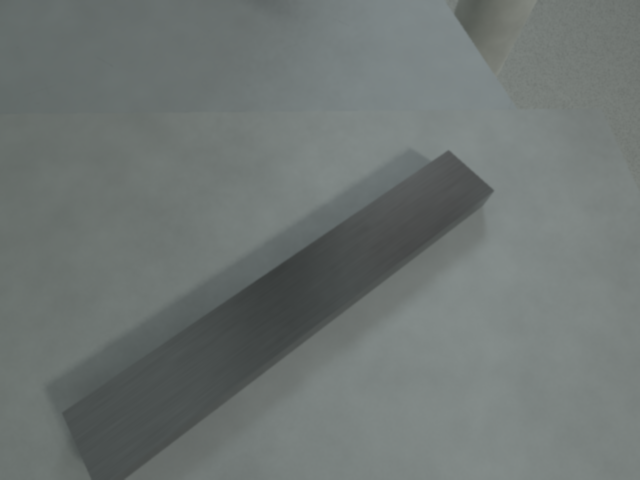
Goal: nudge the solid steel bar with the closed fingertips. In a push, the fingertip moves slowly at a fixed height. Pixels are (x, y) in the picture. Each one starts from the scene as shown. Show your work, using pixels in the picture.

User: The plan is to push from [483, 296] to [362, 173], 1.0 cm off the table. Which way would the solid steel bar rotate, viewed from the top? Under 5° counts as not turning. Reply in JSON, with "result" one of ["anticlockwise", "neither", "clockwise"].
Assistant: Center of mass: [308, 291]
Looking along the push, its line passes 7.9 cm right of the center of mass.
Pushing on the right turns it counterclockwise.
Answer: {"result": "anticlockwise"}

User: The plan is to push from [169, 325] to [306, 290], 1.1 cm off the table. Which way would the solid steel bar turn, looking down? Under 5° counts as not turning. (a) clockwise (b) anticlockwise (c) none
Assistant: Center of mass: [308, 291]
The line of the push goes through the center of mass.
The fingertip meets that side 68° from head-on, so it slides along it, and the force ends up right of the center of mass.
That turns it counterclockwise.
Answer: b

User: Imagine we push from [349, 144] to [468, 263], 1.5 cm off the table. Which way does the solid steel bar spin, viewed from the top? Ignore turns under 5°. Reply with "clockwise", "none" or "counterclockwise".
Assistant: Center of mass: [308, 291]
Looking along the push, its line passes 8.5 cm left of the center of mass.
Pushing on the left turns it clockwise.
Answer: clockwise
